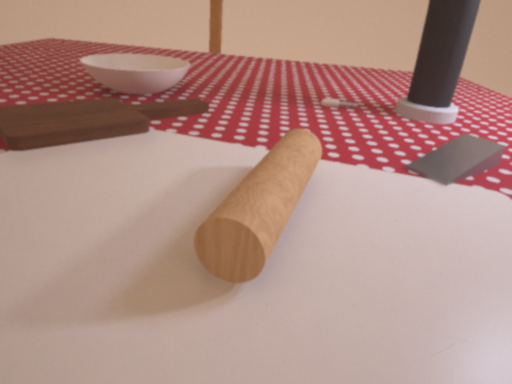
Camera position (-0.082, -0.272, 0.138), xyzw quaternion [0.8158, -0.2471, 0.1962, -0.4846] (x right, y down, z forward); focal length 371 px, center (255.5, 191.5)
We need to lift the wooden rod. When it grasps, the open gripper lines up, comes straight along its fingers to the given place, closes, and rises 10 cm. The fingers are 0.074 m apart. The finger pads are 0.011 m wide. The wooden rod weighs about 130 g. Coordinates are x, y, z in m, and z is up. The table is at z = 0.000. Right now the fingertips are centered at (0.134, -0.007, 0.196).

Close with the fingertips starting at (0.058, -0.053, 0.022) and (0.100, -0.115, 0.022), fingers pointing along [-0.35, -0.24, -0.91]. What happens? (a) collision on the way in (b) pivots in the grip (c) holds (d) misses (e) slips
c
